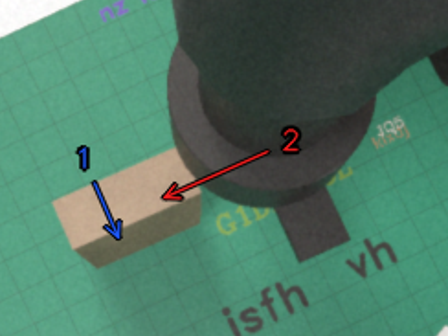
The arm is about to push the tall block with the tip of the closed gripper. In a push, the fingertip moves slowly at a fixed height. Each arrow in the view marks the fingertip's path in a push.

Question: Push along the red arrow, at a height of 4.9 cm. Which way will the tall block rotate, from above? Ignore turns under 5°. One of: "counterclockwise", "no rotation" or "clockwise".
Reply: no rotation
